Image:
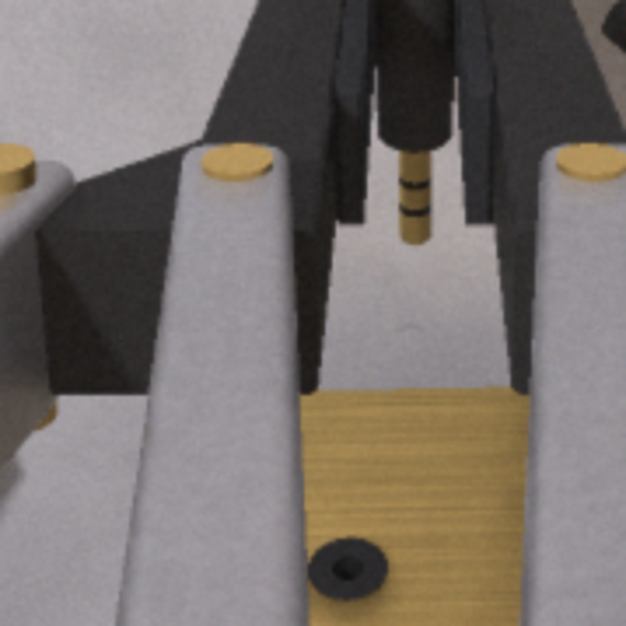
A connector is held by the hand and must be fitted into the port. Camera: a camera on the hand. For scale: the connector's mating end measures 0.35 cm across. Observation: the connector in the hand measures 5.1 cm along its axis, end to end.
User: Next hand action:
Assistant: Tilt the connector's rear end 3° away from the camera, pivoting on its leading end. Shift the connector 9.2 mm left and 7.4 mm toward the camera. Then guide it straight in.
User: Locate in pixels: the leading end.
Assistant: (415,238)
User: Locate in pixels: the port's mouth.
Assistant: (348,568)
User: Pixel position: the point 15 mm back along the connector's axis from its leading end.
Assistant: (415,123)
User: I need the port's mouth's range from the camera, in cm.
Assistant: 18.8 cm
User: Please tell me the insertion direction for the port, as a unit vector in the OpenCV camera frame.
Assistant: [0.02, 0.90, 0.44]
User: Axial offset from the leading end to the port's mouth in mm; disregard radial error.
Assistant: 40.3 mm
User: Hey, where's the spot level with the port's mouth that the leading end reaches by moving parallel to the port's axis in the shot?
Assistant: (423,516)
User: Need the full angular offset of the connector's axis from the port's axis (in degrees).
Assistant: 3
